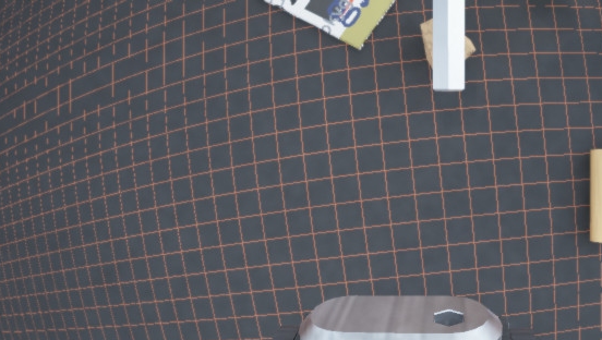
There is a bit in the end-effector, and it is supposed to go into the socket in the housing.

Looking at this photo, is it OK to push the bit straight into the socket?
Yes. It's lined up and straight, so guide it straight in.
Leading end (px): x=448, y=91
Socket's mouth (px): x=448, y=317
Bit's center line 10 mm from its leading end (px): x=448, y=4
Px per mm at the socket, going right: 7.7
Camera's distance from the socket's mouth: 5.6 cm
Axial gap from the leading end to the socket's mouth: 28.2 mm
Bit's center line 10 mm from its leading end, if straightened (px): x=448, y=4
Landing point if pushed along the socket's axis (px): x=448, y=317
